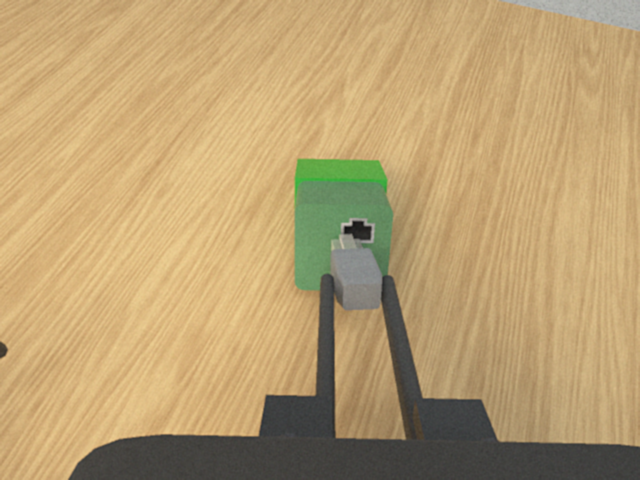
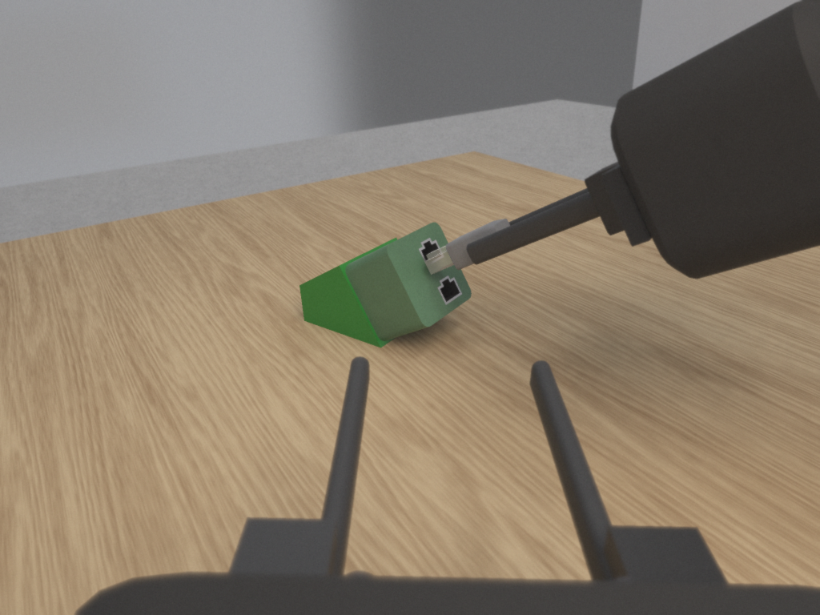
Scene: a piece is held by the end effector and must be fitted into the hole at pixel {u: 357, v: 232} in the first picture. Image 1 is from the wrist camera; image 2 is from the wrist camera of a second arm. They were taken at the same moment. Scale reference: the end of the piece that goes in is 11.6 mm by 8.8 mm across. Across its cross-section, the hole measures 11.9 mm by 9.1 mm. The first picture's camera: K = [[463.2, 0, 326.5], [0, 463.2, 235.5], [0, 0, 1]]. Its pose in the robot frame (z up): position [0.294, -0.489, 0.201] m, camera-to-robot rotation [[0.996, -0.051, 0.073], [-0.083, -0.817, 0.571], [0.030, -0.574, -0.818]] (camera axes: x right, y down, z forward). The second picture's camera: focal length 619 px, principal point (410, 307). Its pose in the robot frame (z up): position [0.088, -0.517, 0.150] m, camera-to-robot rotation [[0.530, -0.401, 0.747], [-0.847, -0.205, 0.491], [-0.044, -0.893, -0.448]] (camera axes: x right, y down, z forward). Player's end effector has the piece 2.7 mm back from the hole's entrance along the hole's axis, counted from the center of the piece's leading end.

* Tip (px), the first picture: (345, 246)
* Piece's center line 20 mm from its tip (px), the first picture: (352, 268)
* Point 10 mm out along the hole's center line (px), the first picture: (359, 243)
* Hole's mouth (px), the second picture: (431, 253)
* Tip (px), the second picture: (433, 264)
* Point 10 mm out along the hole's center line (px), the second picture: (446, 246)
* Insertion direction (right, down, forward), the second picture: [-0.67, 0.25, 0.70]
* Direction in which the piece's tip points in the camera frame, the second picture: [-0.72, 0.29, 0.63]
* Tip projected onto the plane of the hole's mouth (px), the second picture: (429, 266)
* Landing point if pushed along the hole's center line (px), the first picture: (344, 243)
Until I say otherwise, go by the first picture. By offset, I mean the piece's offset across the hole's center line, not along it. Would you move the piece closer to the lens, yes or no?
Yes
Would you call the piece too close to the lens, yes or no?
No
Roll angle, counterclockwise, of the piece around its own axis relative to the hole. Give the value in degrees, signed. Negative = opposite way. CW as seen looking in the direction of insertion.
0
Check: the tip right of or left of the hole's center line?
Left
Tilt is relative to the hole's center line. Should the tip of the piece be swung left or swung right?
It should be swung right.
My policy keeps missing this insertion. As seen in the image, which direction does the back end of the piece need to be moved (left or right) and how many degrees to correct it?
Left, 5 degrees
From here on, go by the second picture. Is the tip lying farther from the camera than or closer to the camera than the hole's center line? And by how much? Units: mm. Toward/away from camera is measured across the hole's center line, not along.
4.8 mm closer
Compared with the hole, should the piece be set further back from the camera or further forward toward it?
Further back
